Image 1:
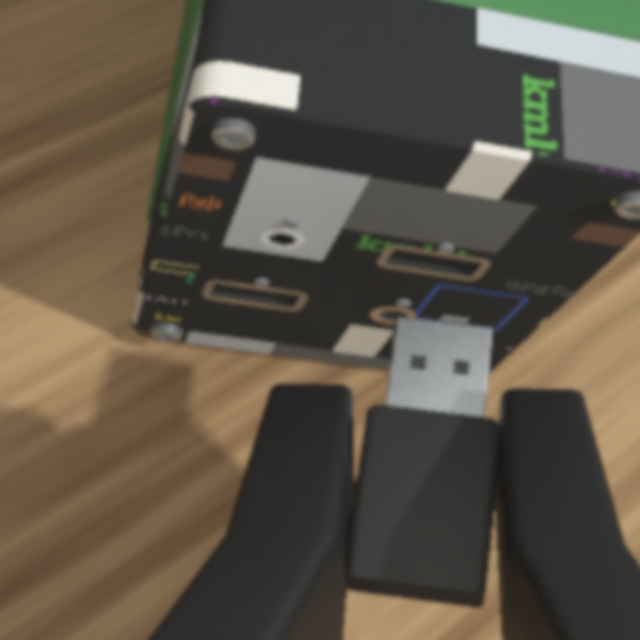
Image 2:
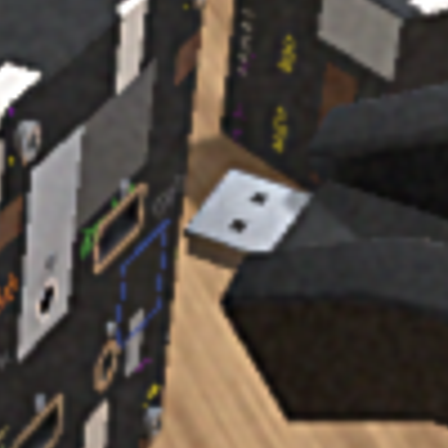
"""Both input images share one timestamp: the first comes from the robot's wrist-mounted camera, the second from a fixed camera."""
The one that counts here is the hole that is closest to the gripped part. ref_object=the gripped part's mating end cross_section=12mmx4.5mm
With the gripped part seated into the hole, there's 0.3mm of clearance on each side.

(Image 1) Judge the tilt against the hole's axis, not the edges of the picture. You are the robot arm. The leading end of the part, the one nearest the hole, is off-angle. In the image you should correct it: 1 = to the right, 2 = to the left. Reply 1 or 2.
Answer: 2

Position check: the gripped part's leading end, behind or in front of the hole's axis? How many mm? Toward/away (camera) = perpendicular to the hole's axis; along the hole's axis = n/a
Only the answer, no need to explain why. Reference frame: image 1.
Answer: in front, 5.5 mm

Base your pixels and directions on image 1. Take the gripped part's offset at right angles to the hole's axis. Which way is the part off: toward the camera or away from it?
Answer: Toward the camera, 5.5 mm.

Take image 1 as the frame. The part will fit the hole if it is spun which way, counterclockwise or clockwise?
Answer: clockwise

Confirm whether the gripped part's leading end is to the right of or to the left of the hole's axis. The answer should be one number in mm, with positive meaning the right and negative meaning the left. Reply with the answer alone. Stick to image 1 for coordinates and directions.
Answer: 1.6

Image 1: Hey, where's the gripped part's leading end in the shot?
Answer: [444, 328]

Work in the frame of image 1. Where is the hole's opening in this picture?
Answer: [433, 263]

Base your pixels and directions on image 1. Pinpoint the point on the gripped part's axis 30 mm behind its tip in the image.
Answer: [415, 580]

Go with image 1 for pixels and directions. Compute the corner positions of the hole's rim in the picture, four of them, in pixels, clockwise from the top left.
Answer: [394, 248], [483, 262], [471, 277], [384, 263]

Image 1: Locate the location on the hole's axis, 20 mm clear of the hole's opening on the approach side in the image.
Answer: [430, 408]

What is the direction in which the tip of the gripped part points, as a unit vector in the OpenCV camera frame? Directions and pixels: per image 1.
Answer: [0.12, -0.81, 0.58]

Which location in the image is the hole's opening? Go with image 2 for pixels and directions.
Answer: [119, 228]

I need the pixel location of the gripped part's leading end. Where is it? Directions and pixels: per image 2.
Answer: [207, 211]

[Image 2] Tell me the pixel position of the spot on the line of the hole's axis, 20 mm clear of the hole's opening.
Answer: [268, 270]

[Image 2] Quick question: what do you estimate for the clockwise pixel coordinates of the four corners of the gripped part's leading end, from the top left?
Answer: [230, 168], [231, 195], [184, 255], [183, 228]

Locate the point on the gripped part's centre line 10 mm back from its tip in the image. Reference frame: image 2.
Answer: [280, 236]

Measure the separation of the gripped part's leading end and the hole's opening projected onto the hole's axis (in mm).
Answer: 11.5 mm

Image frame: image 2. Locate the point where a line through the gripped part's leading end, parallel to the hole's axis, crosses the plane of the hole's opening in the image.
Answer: [122, 187]

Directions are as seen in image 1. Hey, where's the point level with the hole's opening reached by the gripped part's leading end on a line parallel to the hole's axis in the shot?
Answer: [445, 245]
